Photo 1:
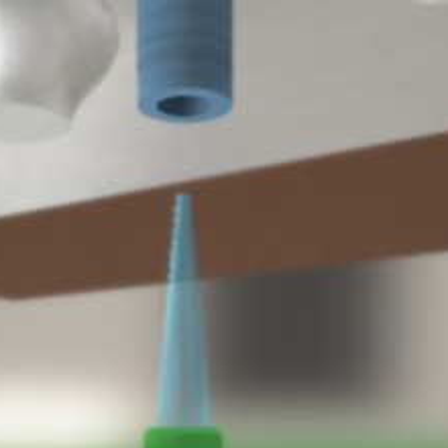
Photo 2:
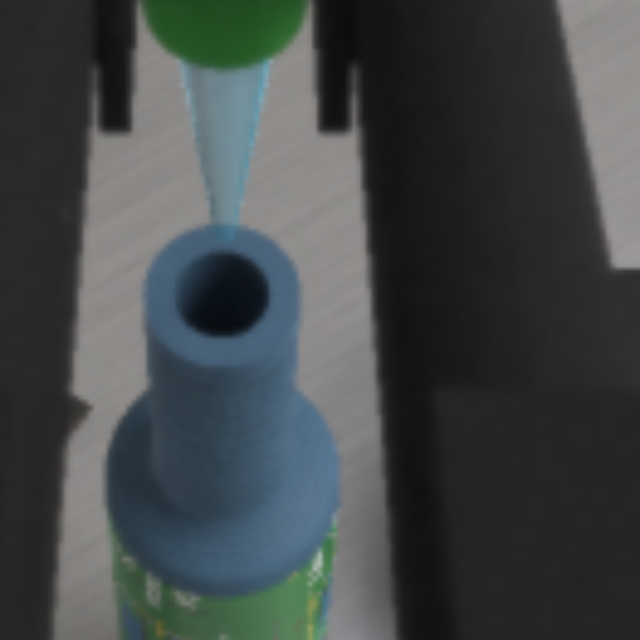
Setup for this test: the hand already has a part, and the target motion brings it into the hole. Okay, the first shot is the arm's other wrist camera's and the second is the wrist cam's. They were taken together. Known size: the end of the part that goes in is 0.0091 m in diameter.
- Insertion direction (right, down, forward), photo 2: [0.00, 0.59, 0.81]
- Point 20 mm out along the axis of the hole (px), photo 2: (221, 194)
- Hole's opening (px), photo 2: (222, 294)
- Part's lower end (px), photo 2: (224, 233)
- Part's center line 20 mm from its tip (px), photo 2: (224, 122)
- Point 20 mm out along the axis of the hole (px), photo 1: (184, 230)
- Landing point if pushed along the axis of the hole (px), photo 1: (183, 104)
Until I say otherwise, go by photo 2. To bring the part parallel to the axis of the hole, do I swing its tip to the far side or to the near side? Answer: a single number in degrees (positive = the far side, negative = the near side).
0
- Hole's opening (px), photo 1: (184, 106)
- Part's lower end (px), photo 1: (183, 195)
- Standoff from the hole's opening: 14.6 mm
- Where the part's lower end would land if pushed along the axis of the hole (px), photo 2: (224, 303)
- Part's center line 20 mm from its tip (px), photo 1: (183, 318)
